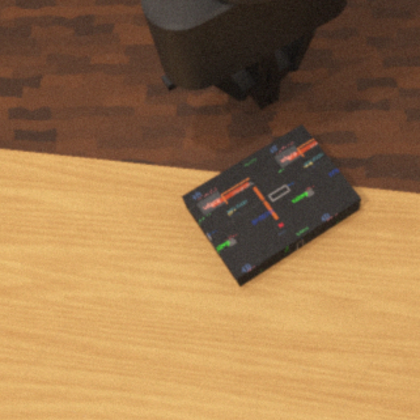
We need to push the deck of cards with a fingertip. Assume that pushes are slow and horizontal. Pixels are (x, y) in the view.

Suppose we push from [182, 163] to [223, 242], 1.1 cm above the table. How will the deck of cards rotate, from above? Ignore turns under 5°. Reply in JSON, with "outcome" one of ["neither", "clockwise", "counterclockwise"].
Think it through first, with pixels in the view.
In the view, it goes mostly down.
The center of mass is at [271, 203].
The push's line passes left of the center of mass.
Pushing down, left of the center of mass, turns it counterclockwise.
Answer: {"outcome": "counterclockwise"}
